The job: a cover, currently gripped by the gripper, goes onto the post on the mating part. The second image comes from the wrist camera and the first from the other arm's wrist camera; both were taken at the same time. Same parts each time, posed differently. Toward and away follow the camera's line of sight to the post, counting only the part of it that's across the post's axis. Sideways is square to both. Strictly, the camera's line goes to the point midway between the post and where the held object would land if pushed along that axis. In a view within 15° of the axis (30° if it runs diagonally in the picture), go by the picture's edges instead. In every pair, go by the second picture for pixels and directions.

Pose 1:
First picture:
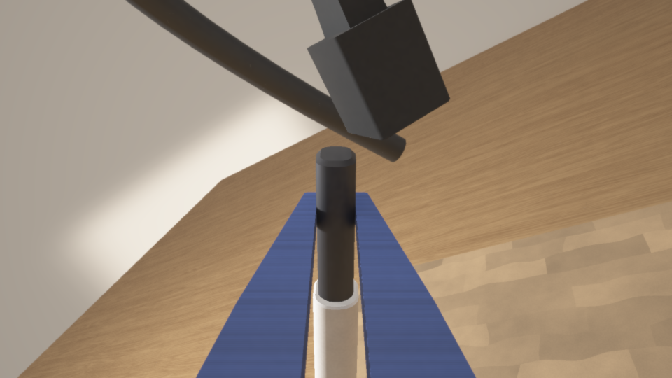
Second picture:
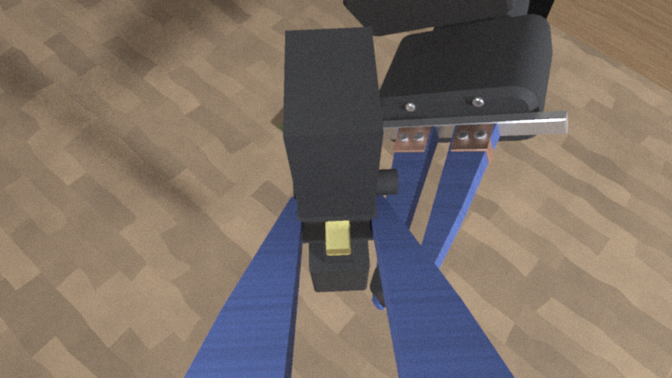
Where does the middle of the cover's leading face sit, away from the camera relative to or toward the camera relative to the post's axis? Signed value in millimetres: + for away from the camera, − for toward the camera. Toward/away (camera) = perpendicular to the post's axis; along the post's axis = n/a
12

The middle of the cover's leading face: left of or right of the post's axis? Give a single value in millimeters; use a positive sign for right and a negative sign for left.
-9

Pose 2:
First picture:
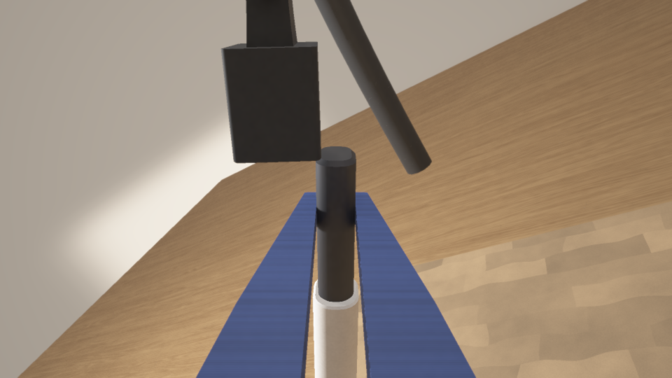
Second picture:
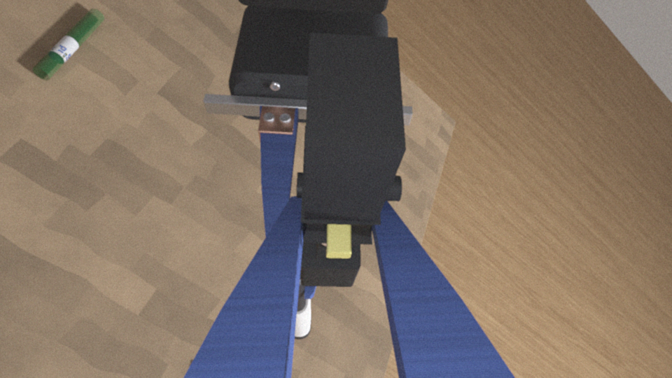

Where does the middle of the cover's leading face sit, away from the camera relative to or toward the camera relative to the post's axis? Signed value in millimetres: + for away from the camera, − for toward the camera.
3

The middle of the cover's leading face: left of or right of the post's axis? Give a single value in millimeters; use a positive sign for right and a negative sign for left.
14

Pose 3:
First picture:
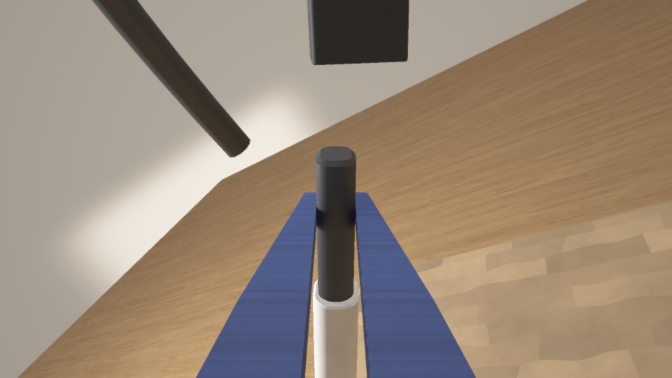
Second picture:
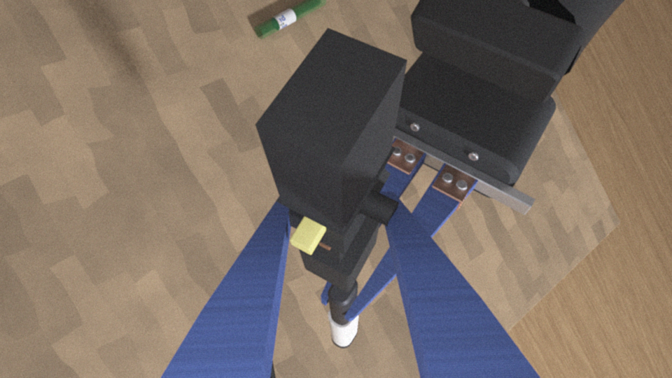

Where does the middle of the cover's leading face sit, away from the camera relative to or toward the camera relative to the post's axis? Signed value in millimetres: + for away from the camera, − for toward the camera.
7

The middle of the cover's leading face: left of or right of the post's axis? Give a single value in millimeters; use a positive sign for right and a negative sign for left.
0

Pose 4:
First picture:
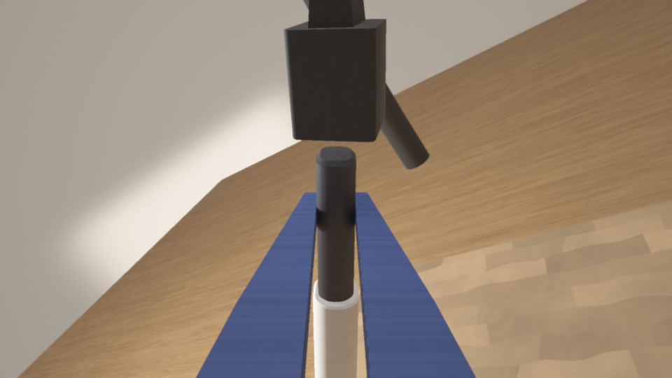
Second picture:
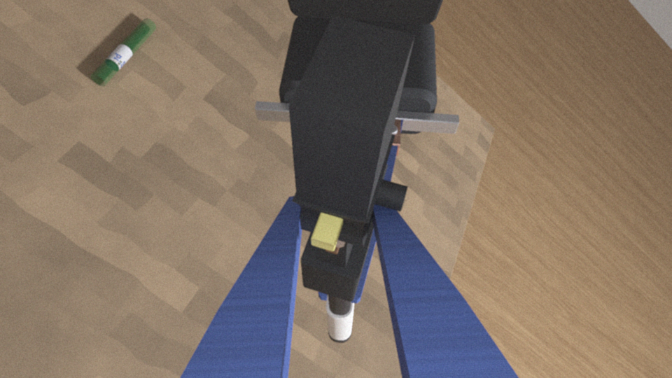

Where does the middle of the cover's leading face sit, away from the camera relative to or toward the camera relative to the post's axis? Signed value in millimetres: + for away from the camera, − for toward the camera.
0

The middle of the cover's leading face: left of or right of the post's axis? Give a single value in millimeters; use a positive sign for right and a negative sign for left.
-2

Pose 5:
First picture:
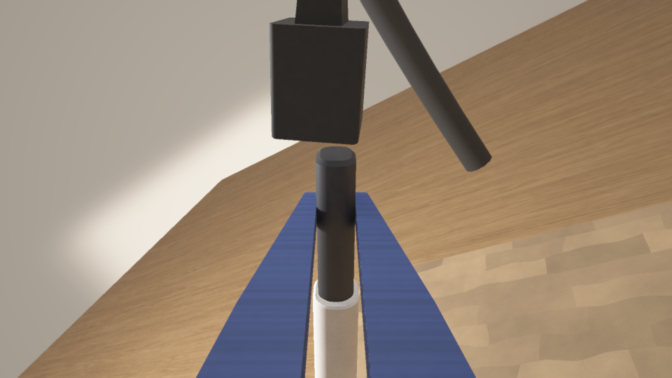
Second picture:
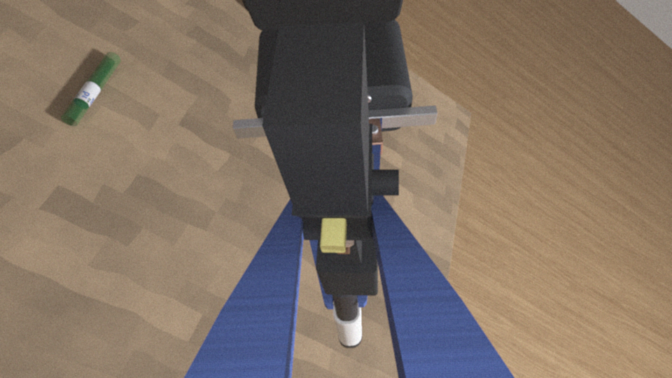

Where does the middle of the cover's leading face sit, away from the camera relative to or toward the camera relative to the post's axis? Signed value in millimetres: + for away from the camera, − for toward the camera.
3

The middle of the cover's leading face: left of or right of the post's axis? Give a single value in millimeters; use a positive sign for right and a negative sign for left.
4
